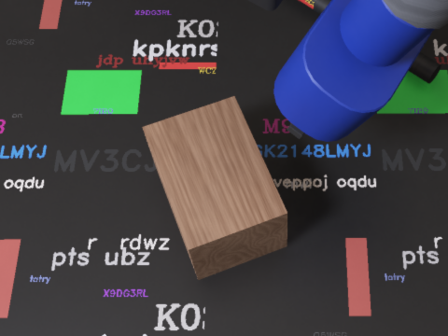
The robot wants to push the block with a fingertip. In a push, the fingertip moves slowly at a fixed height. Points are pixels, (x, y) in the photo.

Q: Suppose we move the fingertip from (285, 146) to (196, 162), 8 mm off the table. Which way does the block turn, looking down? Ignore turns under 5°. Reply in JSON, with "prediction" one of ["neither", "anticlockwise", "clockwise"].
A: {"prediction": "anticlockwise"}
